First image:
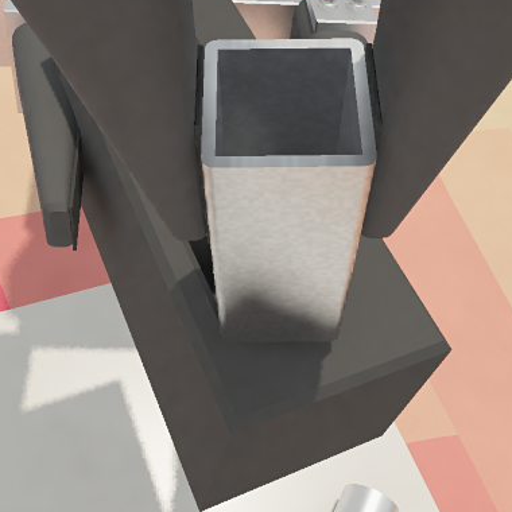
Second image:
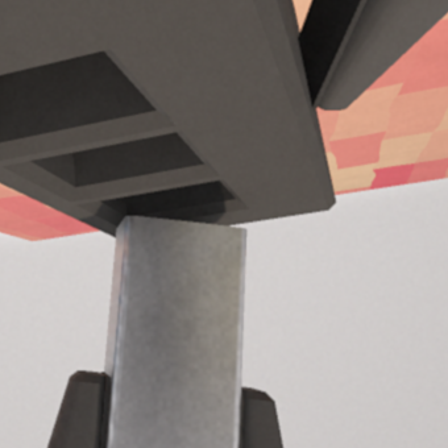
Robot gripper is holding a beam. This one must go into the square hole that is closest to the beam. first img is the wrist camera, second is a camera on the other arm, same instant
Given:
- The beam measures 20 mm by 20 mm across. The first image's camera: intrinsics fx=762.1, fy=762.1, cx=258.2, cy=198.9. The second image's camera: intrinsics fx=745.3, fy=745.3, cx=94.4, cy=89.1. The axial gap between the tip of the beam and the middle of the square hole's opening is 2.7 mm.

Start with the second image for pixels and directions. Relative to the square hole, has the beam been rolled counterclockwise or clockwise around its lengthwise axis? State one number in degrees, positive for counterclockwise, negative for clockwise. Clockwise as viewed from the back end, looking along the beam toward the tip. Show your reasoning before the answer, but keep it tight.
Across its tip, its midline runs from (120, 223) to (234, 235)
Matched to the square hole, that would run from (123, 226) to (235, 232)
So it's rolled about 24° clockwise
Final answer: -24

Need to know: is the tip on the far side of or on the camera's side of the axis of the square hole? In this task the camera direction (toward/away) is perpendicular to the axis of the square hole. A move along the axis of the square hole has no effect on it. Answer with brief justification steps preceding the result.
The second image: tip at (177, 229), square hole at (167, 207)
The first image: tip at (278, 288), square hole at (261, 265)
Let g be the gap along the axis, d the offset away from the second image's camera, and s the offset to the right in the second image
s ≈ 1.3 mm
In the second image it looks 4.0 mm out along the axis: 0.98 g + 0.22 d = 4.0
In the first image it looks -2.8 mm out along the axis: 0.57 g - 0.73 d + 0.37 s = -2.8
Solving: g = 2.6 mm, d = 6.5 mm
Final answer: far side

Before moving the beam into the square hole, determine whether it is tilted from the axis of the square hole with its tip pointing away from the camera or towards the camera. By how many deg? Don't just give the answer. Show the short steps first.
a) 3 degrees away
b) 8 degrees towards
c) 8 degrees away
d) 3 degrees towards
If it were straight, the beam would be seen about 79° from end-on
It's seen about 82° from end-on
Its back end leans 82 - 79 = 3° away from the camera, so its tip points towards the camera
Final answer: d

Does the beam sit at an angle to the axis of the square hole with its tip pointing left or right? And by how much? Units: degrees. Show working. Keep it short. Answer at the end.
Tip at (177, 229)
30 mm back along its center line: (165, 415)
If it were straight, that would be at (202, 416)
The difference has a component of 36.0 px left
At about 6.24 px/mm, that's 36.0 / 6.24 = 5.8 mm
Its back end leans asin(5.8 / 30) = 11° that way, so its tip points right
Final answer: 11 degrees right

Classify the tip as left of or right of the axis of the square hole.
right

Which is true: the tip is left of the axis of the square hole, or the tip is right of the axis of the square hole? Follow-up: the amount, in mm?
1.3 mm right

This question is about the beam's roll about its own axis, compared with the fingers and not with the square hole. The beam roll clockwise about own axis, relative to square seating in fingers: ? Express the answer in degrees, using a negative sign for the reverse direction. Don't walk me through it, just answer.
0
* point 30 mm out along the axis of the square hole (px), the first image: (296, 157)
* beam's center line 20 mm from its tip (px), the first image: (281, 228)
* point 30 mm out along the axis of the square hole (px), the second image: (191, 400)
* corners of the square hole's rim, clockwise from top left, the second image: (89, 205), (214, 183), (237, 208), (128, 226)
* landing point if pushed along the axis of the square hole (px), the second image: (175, 214)
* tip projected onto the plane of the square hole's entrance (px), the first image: (275, 296)
